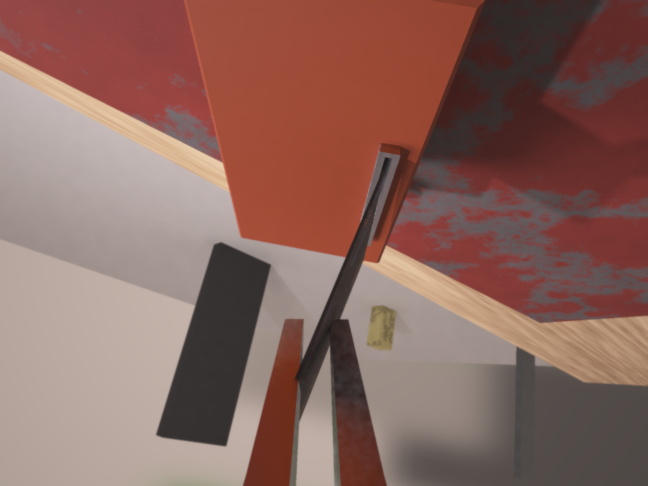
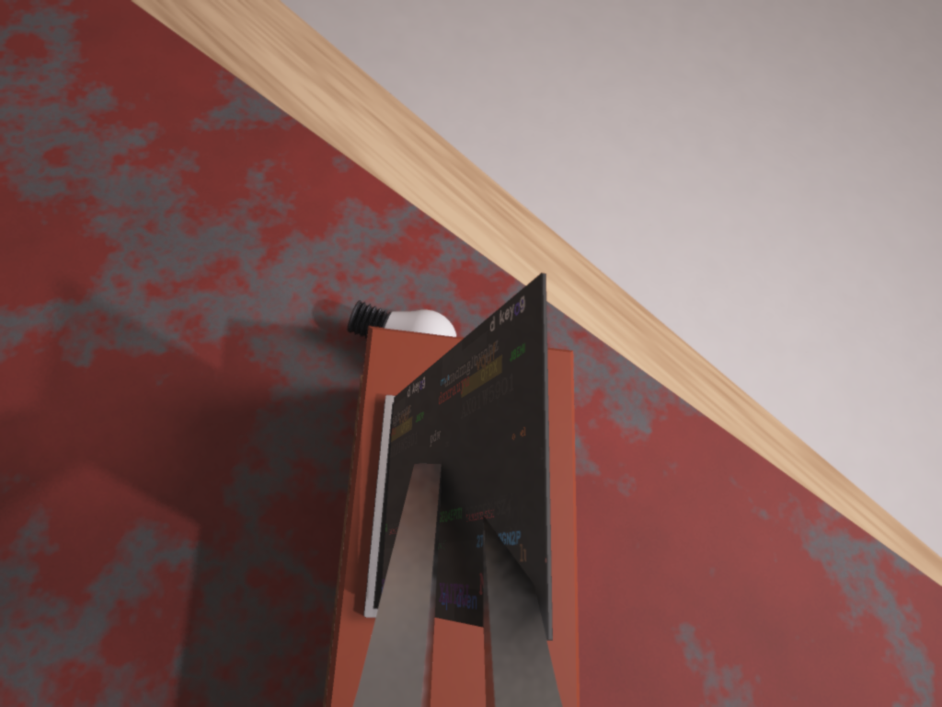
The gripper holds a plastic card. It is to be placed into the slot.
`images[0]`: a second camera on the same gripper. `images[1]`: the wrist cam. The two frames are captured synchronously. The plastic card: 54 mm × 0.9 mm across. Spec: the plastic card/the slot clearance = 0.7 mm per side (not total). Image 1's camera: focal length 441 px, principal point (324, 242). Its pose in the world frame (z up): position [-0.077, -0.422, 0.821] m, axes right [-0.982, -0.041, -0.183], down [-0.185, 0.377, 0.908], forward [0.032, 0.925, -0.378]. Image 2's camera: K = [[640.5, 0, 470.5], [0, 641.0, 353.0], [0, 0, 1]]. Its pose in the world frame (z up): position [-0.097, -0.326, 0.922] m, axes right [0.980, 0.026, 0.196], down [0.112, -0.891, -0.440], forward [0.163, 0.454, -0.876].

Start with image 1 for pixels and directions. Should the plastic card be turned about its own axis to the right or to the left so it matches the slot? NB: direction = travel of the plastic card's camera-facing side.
Right
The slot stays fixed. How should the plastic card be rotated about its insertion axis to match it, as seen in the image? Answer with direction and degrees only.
clockwise 2 degrees
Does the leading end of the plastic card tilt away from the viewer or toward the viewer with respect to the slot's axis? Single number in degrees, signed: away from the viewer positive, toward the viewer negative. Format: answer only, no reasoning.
3
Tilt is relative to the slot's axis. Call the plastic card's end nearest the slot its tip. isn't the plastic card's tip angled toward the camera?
no
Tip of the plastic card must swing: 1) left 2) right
1
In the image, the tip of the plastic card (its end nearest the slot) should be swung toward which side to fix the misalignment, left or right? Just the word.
left
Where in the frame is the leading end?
(371, 220)
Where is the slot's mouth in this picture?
(374, 206)
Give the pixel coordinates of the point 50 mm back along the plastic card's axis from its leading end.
(318, 353)
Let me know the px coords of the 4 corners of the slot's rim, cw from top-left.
(384, 157), (392, 158), (366, 243), (360, 242)
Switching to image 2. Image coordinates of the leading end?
(389, 496)
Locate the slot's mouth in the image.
(387, 499)
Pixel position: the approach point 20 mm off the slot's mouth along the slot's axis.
(393, 487)
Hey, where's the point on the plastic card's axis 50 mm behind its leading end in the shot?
(457, 471)
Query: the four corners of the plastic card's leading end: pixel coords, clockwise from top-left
(393, 402), (396, 402), (384, 600), (380, 600)
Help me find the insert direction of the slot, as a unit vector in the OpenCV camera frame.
[-0.19, 0.36, 0.91]
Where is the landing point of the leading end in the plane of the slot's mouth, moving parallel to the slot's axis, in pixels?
(387, 499)
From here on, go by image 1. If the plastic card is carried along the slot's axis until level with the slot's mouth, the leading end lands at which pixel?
(374, 206)
